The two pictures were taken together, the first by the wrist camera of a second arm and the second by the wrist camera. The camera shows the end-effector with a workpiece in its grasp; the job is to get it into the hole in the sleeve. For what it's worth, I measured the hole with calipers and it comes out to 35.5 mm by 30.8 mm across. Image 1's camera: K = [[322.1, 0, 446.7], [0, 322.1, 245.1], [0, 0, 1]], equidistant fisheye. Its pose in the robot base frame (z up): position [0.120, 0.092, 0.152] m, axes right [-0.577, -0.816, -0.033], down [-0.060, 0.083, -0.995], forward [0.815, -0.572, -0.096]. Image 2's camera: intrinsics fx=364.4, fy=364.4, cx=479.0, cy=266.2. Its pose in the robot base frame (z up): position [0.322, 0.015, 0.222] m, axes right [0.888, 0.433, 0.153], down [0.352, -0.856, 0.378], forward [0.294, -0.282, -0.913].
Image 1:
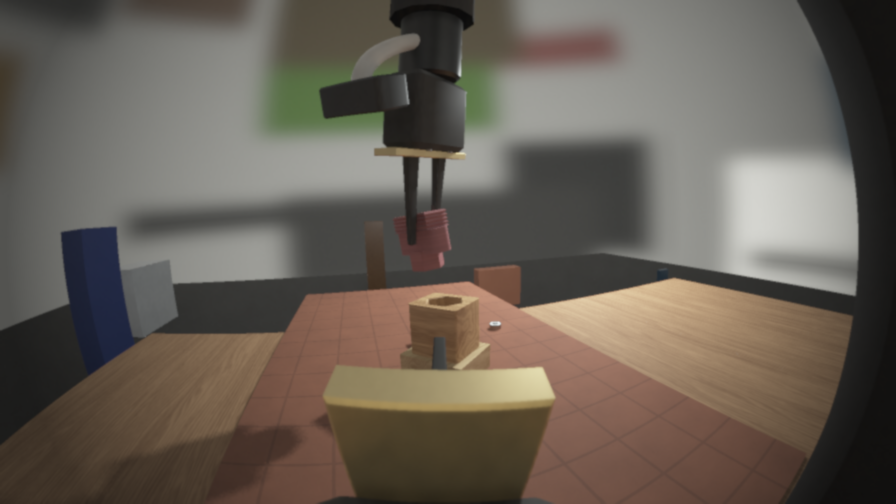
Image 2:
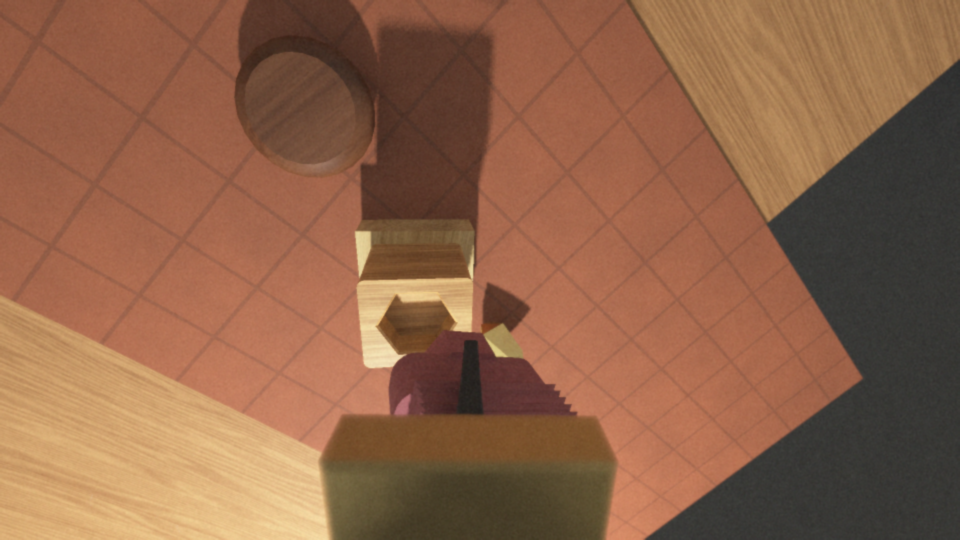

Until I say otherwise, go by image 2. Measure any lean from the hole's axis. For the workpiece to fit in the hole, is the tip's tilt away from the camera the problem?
Yes
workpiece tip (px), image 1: (428, 267)
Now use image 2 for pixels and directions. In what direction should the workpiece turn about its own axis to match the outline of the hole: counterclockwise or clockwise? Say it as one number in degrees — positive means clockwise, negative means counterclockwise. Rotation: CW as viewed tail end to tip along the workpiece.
-10.9
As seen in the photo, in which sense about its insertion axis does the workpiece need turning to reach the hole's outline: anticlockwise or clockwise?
anticlockwise
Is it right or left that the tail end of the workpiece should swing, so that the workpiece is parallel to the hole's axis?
left
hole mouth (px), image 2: (417, 324)
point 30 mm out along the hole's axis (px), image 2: (417, 364)
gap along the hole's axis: 30 mm
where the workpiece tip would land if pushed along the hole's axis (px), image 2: (449, 321)
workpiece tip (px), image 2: (455, 360)
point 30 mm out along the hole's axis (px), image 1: (443, 268)
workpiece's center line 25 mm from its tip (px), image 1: (423, 241)
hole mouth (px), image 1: (444, 300)
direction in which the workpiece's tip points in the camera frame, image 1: [0.18, 0.98, 0.12]
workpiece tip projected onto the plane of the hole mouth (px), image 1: (430, 299)
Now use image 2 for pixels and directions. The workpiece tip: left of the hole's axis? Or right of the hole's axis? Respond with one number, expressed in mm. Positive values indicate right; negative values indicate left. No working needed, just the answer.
+15
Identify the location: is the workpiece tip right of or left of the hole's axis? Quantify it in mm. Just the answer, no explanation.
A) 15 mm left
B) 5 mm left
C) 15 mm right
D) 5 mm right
C
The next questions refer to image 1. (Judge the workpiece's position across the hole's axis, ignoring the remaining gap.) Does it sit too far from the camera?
Yes.
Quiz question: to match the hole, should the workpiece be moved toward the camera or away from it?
Toward it
